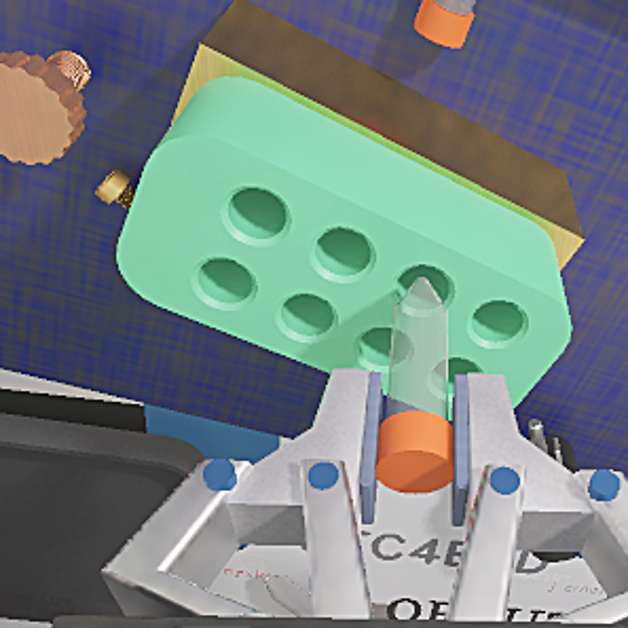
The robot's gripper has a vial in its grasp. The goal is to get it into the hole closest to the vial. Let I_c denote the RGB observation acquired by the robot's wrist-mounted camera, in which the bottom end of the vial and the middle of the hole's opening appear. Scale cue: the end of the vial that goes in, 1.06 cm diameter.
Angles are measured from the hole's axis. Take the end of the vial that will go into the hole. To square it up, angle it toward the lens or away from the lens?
Away from the lens
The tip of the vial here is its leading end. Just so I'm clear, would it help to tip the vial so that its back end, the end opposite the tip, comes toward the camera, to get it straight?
Yes
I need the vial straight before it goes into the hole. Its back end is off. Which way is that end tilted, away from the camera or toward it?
Away from the camera.
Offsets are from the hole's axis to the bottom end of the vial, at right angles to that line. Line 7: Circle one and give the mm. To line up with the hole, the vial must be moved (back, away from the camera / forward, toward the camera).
Back, away from the camera, 3.4 mm
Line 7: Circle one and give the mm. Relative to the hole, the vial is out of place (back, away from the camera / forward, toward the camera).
Forward, toward the camera, 3.4 mm
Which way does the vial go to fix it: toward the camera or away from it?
Away from the camera, 3.4 mm.
